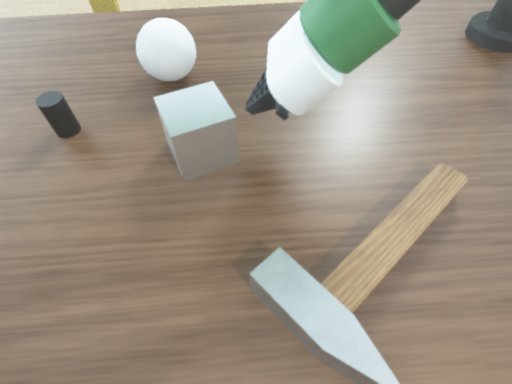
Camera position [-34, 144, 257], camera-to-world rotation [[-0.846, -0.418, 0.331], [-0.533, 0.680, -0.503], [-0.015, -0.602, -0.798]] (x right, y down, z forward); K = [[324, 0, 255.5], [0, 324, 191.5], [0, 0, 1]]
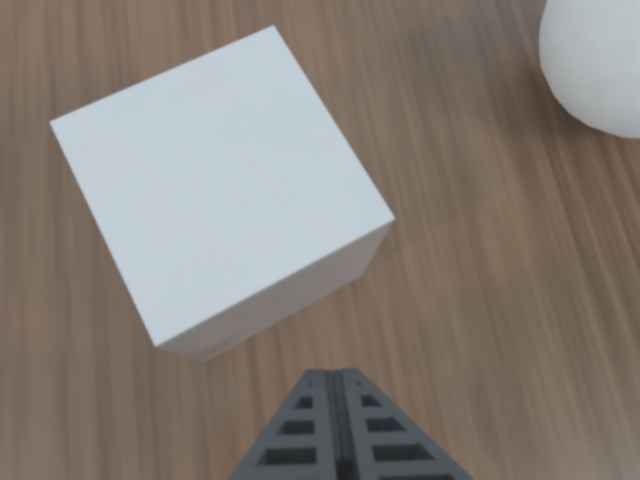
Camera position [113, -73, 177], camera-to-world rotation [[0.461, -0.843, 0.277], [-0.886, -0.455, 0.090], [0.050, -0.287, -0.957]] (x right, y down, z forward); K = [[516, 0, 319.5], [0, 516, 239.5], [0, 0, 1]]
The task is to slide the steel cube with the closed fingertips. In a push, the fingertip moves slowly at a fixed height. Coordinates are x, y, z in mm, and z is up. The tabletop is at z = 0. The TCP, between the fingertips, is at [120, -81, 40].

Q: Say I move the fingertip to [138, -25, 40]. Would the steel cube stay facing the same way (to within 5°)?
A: No

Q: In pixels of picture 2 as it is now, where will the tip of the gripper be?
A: [183, 224]

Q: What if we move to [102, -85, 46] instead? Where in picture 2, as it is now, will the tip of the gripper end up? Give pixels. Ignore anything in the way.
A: [313, 460]

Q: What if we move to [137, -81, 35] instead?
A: [358, 326]

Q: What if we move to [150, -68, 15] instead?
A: [332, 278]

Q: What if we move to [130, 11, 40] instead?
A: [56, 193]

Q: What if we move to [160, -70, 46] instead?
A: [366, 227]
